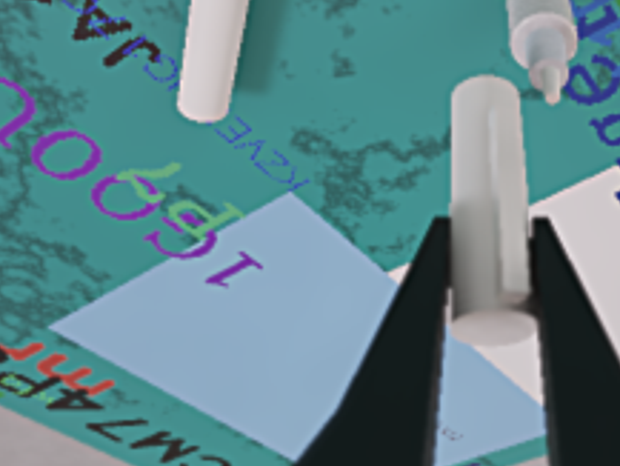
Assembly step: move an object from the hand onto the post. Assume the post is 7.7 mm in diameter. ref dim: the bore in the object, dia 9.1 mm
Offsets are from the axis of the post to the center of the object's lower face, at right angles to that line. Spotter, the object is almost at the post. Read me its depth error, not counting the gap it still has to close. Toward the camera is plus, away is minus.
+2.0 mm
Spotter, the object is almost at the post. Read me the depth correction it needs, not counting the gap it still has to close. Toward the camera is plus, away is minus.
-2.0 mm
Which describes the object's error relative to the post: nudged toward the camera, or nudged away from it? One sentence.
It's nudged toward the camera.
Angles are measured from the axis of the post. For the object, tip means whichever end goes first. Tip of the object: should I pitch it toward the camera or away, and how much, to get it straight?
Away, 12°
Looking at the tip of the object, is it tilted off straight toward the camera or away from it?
Toward
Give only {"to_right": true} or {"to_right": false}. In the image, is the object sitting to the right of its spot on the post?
{"to_right": false}
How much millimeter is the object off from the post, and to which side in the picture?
11.2 mm to the left
